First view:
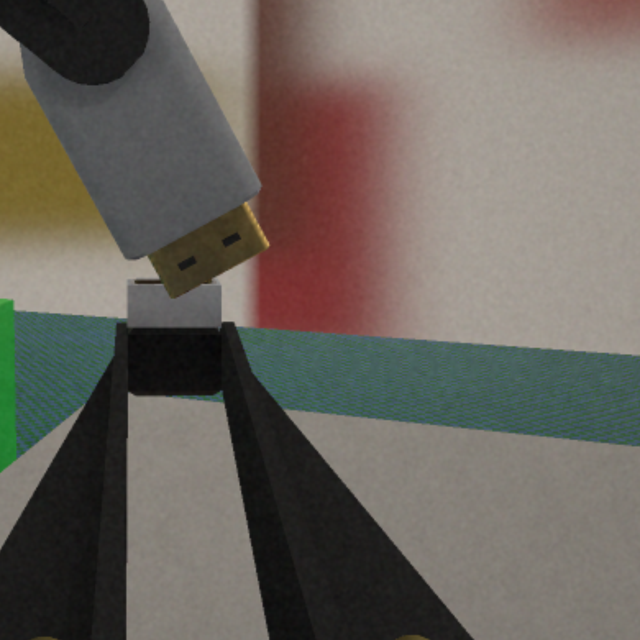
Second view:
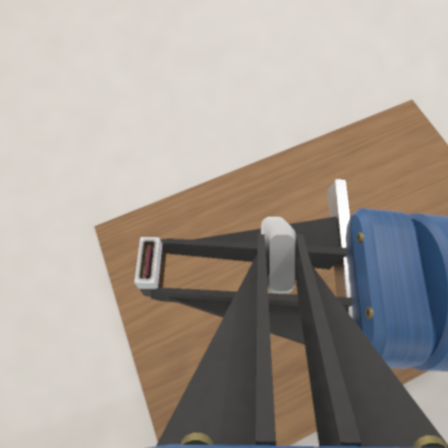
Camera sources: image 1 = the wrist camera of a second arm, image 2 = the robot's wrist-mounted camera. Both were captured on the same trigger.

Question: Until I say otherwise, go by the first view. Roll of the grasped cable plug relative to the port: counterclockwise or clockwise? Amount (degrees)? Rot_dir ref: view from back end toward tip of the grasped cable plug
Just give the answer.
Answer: 0°
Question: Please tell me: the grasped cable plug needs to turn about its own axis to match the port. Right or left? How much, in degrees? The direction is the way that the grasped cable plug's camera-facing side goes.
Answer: 0°
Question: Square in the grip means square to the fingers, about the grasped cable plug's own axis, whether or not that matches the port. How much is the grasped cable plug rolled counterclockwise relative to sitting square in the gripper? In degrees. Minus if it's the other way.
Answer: -1
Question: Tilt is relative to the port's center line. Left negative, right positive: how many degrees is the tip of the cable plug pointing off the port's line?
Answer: 28°
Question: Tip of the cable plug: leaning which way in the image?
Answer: Right
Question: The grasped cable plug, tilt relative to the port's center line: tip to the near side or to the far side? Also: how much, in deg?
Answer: 4° to the far side
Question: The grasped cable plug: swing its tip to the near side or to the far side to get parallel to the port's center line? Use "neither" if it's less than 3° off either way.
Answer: near side
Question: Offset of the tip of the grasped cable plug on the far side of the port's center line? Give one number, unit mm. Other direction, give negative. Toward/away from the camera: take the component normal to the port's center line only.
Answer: -52.1
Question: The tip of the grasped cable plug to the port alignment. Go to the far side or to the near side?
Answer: far side
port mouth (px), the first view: (173, 281)
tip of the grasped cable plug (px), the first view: (219, 271)
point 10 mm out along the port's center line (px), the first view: (173, 235)
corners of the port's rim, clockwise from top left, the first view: (134, 279), (211, 279), (213, 283), (134, 284)
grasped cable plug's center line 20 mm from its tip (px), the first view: (153, 150)
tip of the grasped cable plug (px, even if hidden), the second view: (272, 242)
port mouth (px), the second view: (147, 259)
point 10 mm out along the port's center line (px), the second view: (142, 251)
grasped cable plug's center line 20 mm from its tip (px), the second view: (276, 250)
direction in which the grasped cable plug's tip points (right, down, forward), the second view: [-0.01, 0.07, 1.00]
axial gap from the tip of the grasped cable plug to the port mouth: 11.6 mm
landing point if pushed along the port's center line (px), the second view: (271, 251)
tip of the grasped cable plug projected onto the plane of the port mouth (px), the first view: (219, 349)
